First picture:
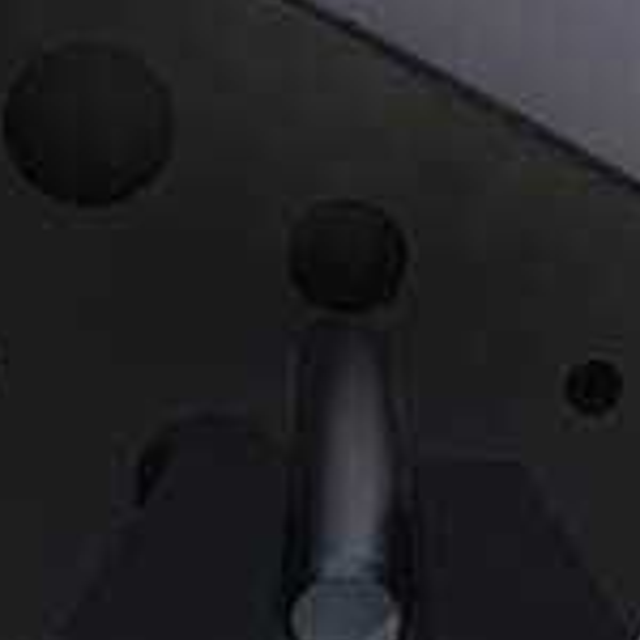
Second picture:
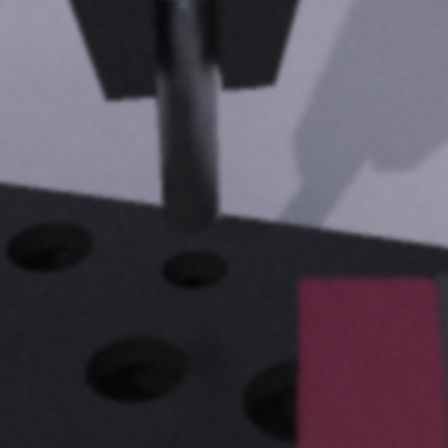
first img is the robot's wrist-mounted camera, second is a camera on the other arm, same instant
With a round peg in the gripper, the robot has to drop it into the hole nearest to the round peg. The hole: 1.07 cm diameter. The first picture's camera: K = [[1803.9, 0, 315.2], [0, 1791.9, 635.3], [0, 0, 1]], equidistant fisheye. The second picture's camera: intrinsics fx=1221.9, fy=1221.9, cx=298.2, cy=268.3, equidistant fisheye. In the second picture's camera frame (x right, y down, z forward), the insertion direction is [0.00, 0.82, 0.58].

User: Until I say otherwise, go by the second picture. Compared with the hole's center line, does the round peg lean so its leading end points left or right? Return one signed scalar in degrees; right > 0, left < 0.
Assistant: -0.7
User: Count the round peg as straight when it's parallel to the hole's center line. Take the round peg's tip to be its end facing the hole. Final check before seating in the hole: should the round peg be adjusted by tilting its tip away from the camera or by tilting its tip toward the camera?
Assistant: It should be adjusted by tilting its tip 6.4° toward the camera.
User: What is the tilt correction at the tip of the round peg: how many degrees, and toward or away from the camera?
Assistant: 6.4° toward the camera
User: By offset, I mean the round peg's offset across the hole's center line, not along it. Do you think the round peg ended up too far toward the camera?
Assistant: Yes
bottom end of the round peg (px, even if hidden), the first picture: [342, 357]
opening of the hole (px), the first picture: [347, 256]
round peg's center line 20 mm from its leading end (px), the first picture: [344, 473]
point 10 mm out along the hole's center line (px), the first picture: [349, 288]
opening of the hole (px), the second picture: [194, 269]
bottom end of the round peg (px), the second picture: [192, 219]
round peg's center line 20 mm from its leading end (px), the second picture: [187, 108]
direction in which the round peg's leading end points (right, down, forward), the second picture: [-0.02, 0.75, 0.66]
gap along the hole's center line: 12.8 mm
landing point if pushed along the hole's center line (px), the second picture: [196, 288]
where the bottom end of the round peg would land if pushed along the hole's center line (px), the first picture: [341, 311]
